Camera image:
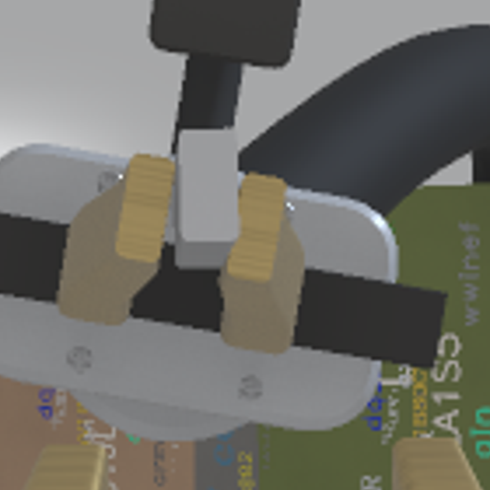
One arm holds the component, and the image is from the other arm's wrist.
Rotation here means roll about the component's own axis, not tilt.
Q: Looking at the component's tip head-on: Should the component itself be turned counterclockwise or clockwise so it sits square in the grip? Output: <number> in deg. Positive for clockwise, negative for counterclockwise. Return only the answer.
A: 11.2

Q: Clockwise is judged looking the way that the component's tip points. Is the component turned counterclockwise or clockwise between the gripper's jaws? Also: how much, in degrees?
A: clockwise, 11.2 degrees

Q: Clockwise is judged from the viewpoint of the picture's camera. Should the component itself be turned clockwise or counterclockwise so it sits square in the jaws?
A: clockwise
